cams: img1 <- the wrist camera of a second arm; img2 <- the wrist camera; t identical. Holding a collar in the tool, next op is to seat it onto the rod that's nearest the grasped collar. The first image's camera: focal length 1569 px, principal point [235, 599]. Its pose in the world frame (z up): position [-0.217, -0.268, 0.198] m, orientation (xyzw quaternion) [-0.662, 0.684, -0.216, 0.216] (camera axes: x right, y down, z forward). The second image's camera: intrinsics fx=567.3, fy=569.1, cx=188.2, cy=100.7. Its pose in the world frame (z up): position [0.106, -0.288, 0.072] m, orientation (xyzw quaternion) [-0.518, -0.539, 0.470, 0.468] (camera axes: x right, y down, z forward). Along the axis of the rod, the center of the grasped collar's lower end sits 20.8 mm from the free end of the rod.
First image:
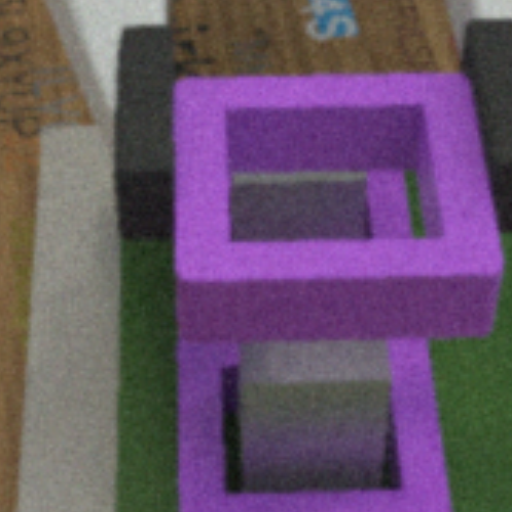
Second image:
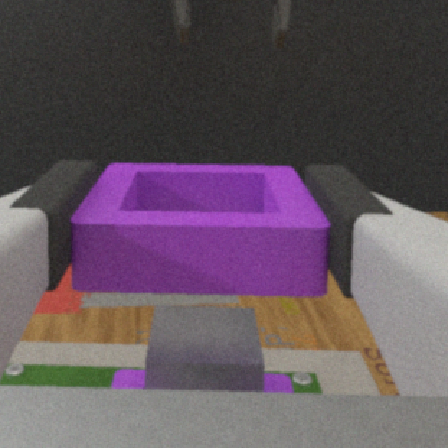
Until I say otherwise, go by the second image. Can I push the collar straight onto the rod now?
Yes. It's lined up and straight, so guide it straight on.
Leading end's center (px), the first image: [326, 236]
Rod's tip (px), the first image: [312, 329]
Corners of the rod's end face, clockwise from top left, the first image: [238, 281], [379, 277], [391, 379], [242, 383]
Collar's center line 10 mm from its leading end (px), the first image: [329, 187]
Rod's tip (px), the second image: [204, 332]
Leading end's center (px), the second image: [199, 246]
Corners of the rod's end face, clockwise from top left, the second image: [155, 304], [253, 307], [264, 365], [145, 361]
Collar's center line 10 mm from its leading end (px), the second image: [200, 204]
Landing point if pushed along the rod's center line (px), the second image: [197, 332]
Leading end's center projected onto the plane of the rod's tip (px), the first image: [322, 327]
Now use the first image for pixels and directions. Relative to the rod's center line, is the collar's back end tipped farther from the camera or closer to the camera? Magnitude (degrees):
0.0 degrees
